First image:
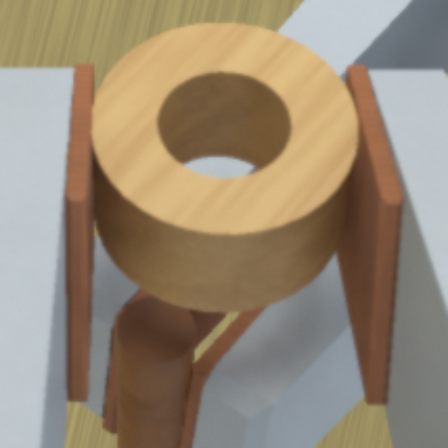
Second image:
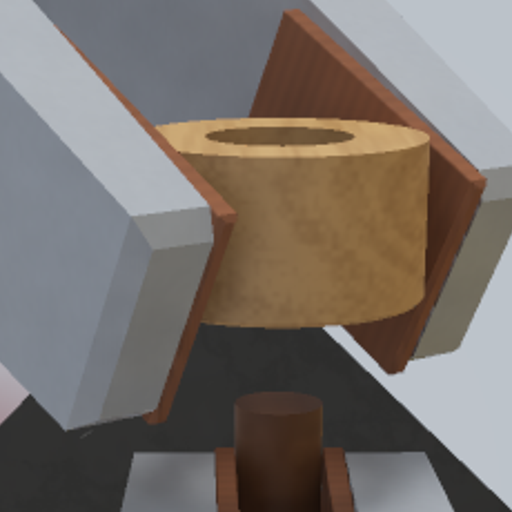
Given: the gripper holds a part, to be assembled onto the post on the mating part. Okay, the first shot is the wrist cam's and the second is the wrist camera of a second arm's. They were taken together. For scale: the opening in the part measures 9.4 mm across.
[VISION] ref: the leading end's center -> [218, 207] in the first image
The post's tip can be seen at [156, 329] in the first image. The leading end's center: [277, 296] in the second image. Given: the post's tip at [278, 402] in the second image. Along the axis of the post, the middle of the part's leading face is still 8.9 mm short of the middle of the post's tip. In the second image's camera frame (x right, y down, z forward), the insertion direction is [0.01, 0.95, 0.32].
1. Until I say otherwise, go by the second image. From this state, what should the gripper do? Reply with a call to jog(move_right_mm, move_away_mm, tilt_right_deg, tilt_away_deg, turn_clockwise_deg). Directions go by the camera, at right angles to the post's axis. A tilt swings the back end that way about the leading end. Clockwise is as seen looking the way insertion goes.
jog(0.2, 6.8, 0, 0, 0)
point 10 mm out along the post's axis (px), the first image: [158, 256]
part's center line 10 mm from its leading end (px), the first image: [224, 125]
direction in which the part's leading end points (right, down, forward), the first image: [0.01, 0.62, 0.79]
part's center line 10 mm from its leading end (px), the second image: [279, 138]
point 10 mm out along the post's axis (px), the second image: [281, 259]
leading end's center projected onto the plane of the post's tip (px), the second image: [275, 430]
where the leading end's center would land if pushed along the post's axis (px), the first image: [214, 273]
